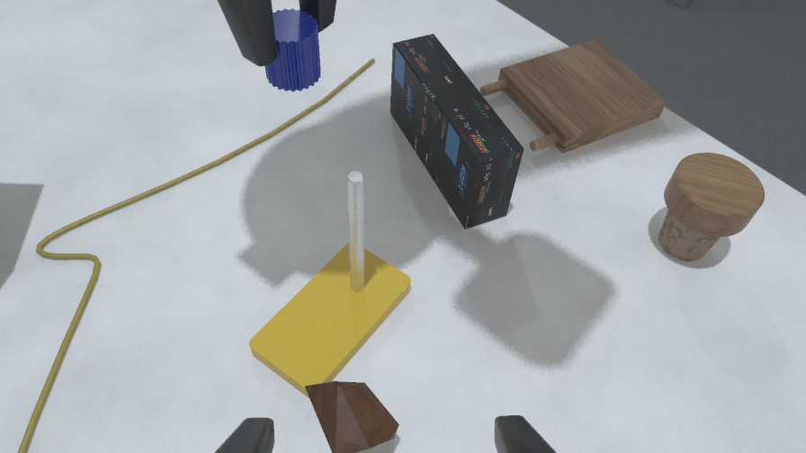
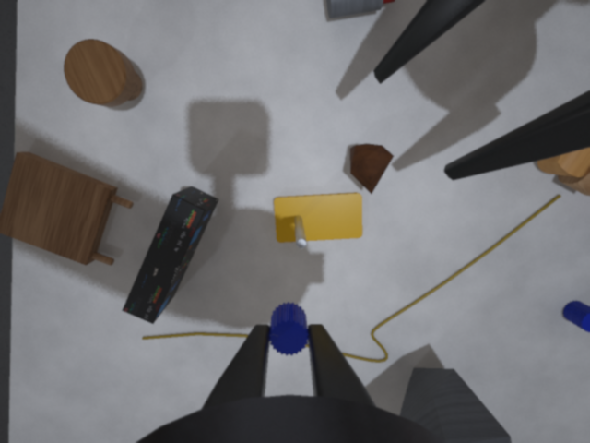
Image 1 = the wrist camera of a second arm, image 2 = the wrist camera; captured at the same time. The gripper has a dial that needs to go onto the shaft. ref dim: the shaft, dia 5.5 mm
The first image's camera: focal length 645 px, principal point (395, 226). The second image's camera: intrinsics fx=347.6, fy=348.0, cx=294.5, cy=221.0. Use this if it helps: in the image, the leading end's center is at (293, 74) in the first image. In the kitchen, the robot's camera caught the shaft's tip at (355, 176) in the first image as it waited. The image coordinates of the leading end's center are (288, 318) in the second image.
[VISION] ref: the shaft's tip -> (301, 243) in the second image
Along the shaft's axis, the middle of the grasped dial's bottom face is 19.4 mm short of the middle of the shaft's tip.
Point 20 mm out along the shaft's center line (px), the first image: (354, 129)
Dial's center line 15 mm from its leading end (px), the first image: (289, 33)
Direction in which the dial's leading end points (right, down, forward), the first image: [-0.04, 0.63, 0.78]
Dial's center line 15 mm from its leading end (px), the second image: (288, 334)
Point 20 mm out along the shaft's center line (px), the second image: (303, 255)
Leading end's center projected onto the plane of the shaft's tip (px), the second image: (288, 300)
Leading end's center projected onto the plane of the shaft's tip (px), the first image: (298, 120)
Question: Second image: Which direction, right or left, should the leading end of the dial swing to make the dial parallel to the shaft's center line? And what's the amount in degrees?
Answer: 0.0 degrees
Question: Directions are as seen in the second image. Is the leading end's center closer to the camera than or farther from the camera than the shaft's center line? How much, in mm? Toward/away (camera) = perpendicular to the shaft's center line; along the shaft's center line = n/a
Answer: Farther, 31.5 mm
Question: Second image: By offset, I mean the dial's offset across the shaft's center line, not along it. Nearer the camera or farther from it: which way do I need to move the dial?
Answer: Nearer the camera.
